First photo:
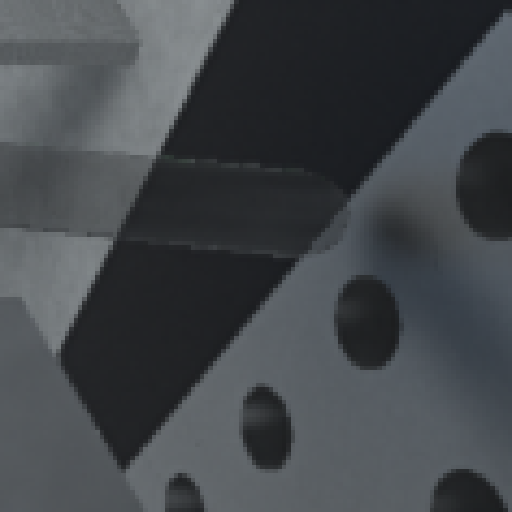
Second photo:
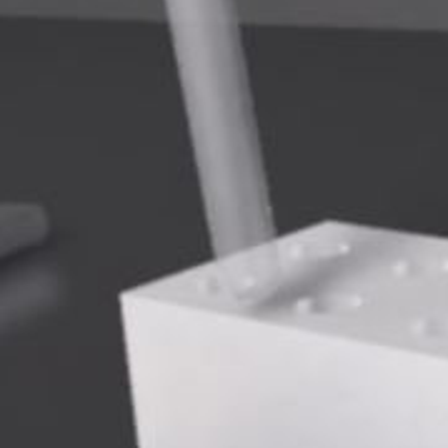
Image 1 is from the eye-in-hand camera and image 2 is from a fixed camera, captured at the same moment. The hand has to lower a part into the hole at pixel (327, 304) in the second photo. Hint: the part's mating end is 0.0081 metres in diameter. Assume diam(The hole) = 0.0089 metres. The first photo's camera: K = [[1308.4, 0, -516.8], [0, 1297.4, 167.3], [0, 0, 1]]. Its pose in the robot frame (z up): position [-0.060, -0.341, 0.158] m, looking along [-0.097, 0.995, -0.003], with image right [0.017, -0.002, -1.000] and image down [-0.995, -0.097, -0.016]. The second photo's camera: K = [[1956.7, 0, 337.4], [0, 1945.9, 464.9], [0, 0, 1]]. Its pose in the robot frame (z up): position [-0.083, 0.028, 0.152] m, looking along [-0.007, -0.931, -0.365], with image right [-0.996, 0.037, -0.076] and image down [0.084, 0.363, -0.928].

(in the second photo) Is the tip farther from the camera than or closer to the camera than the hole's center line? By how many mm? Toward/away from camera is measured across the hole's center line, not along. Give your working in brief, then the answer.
The second photo: tip at (255, 300), hole at (327, 304)
The first photo: tip at (341, 218), hole at (366, 322)
Let g be the gap along the axis, d the offset away from the second photo's camera, and s the offset to the right in the second photo
s ≈ -9.5 mm
In the second photo it looks 1.3 mm out along the axis: 0.96 g + 0.29 d + 0.01 s = 1.3
In the first photo it looks 1.4 mm out along the axis: 0.83 g - 0.55 d + 0.11 s = 1.4
Solving: g = 1.9 mm, d = -1.5 mm
Answer: 1.5 mm closer
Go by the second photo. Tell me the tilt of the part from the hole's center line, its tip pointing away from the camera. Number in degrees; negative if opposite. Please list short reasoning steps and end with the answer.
If it were straight, the part would be seen about 74° from end-on
It's seen about 69° from end-on
Its rear end leans 74 - 69 = 5° closer to the camera, so its tip points farther from the camera
Answer: 5
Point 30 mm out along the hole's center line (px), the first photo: (40, 317)
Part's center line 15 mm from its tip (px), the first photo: (174, 201)
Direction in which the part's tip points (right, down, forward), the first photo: [0.99, 0.10, -0.07]
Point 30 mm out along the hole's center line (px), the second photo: (309, 80)
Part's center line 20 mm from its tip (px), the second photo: (228, 156)
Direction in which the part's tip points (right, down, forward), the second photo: [0.15, 0.89, 0.44]
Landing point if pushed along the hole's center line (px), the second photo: (256, 313)
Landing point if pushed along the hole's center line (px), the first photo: (362, 218)
